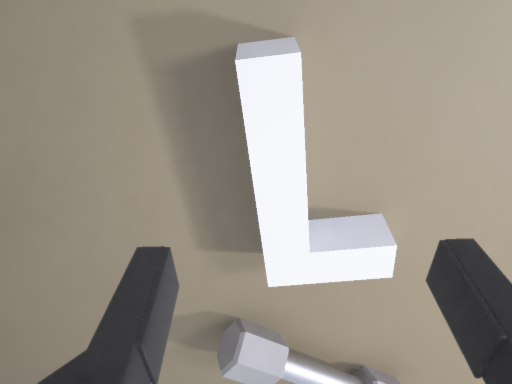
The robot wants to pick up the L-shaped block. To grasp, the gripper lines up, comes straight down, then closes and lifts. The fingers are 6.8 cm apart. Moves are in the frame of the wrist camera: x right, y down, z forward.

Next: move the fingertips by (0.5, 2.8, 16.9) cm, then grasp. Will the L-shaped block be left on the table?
Yes

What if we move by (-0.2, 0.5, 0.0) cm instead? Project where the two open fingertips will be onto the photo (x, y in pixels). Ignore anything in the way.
(166, 284) and (422, 278)

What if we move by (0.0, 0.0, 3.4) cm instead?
(196, 247) and (384, 242)
